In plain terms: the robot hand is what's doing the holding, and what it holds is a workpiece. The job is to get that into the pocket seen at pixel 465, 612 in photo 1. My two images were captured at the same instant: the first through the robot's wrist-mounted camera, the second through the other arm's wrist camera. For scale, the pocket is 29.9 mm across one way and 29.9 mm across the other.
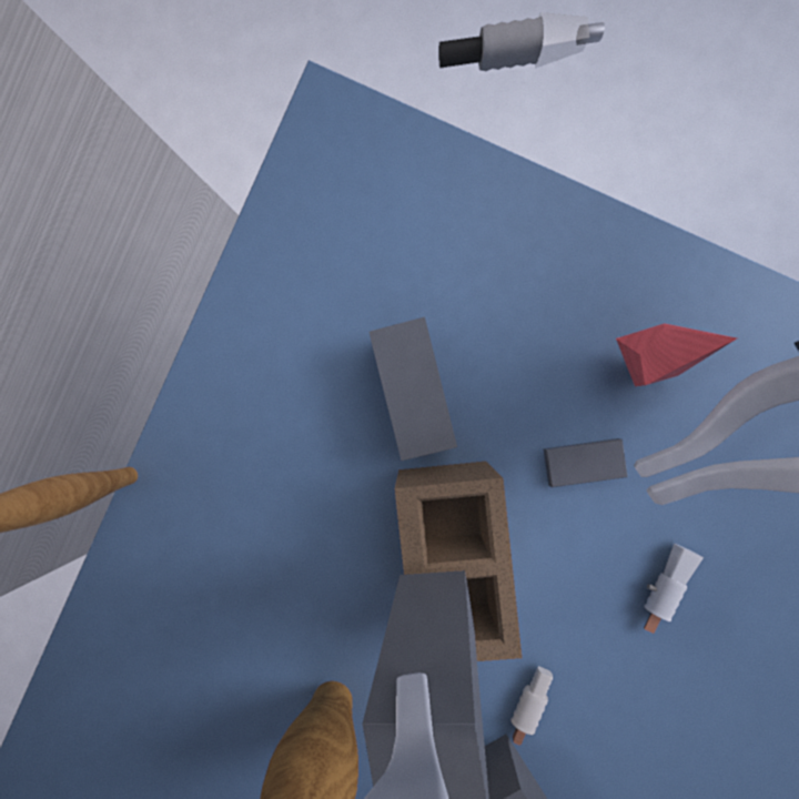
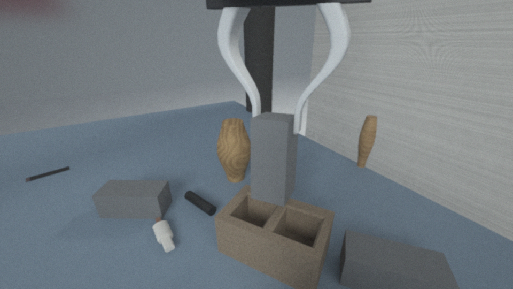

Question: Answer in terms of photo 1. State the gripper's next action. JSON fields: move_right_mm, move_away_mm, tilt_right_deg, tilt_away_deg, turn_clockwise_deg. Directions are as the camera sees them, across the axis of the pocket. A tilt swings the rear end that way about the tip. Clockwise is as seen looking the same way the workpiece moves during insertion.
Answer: {"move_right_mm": 11.9, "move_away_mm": 12.4, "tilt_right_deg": 6, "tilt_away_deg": -2, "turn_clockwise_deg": 3}
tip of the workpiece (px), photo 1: [436, 603]
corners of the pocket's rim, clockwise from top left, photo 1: [429, 583], [494, 578], [500, 641], [436, 646]
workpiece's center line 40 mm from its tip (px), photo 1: [431, 684]
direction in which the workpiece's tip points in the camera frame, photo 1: [0.15, -0.08, 0.99]
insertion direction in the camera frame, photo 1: [0.05, -0.02, 1.00]
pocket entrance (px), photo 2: [254, 208]
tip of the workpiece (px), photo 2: [273, 193]
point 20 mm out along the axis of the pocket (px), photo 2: [253, 188]
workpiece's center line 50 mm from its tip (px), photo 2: [275, 137]
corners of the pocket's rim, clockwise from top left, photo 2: [247, 193], [277, 203], [262, 226], [229, 213]
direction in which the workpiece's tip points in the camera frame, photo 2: [0.00, 0.95, 0.32]
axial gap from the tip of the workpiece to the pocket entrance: 10.5 mm
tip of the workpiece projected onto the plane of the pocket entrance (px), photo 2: [273, 203]
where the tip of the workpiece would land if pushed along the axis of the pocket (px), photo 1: [435, 590]
